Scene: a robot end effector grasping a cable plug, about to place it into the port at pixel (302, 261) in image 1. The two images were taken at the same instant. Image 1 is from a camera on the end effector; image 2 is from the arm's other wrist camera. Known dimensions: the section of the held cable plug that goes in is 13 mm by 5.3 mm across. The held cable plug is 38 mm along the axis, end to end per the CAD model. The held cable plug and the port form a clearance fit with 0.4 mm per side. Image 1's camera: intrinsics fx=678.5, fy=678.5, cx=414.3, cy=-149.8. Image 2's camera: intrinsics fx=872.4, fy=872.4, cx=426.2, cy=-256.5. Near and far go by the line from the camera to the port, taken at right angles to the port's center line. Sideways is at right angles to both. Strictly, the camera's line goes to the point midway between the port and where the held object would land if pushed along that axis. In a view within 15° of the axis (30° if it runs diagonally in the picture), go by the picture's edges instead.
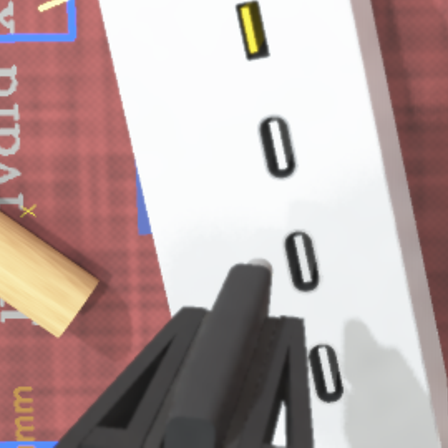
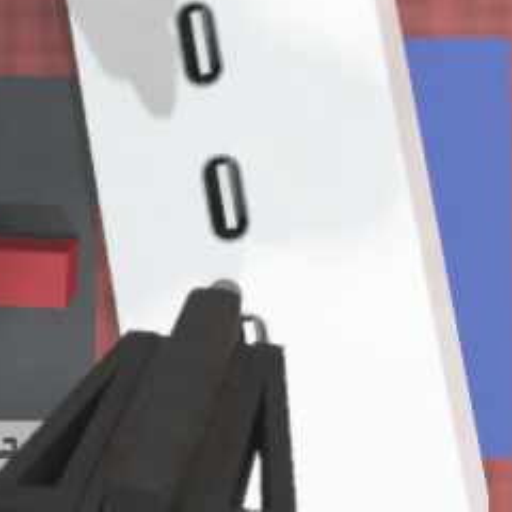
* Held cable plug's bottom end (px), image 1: [256, 291]
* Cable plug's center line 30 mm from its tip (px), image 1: [205, 428]
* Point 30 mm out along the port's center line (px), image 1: [273, 377]
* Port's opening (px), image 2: [225, 198]
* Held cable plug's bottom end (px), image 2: [222, 322]
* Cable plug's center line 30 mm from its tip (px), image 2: [155, 502]
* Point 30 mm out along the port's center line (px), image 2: [168, 299]
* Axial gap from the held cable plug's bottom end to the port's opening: 20 mm
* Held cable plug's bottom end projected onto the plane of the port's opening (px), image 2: [254, 250]
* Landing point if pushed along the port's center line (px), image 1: [278, 224]
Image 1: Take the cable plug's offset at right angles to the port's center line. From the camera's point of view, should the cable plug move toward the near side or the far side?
Toward the far side.
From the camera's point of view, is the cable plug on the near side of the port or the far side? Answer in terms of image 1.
The near side.
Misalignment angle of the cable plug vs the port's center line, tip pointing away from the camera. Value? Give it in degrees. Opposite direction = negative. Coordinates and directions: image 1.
3
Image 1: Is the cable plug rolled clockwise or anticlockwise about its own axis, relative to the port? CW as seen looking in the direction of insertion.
Clockwise
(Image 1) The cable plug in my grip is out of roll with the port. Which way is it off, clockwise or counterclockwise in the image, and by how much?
Clockwise, by 16°.
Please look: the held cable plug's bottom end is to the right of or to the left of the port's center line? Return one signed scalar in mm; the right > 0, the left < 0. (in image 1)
-7
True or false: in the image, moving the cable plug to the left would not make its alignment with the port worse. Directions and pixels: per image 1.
False
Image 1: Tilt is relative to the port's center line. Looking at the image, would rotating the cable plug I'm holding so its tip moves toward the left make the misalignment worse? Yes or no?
No
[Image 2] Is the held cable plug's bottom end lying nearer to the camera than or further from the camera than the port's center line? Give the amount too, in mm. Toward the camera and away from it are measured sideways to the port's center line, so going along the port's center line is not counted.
Further, 5 mm
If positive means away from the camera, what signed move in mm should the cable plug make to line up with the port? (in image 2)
-5 mm
